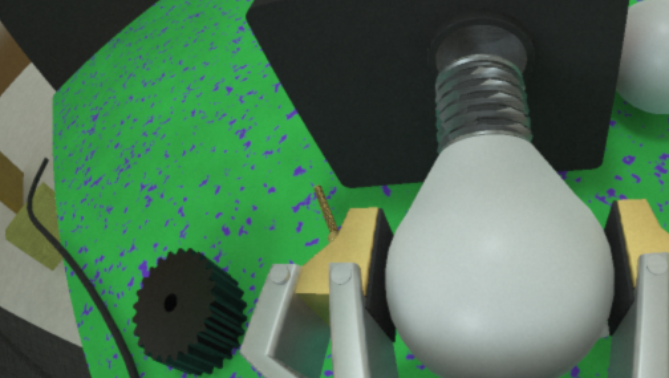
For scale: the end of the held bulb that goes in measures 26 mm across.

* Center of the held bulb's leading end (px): (478, 79)
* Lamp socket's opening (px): (481, 61)
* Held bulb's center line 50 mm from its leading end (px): (496, 247)
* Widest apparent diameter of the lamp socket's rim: 91 px
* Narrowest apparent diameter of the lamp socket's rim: 68 px
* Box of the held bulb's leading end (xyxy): [438, 53, 519, 102]
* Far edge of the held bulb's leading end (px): (478, 102)
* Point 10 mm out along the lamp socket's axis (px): (481, 83)
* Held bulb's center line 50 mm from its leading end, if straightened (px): (481, 234)
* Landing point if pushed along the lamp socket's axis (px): (478, 61)
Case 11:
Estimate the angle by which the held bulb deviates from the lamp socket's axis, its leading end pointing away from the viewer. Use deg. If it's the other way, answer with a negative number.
-10
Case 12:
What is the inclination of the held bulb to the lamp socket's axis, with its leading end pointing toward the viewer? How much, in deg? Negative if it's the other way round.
10
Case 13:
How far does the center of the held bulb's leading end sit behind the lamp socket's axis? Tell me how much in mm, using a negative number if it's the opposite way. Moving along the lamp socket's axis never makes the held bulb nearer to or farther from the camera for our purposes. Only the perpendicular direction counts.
0
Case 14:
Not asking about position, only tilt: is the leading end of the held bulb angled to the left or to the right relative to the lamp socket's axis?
Left
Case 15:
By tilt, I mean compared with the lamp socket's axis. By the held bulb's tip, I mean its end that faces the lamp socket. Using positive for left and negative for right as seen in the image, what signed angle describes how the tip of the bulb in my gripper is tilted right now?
4°
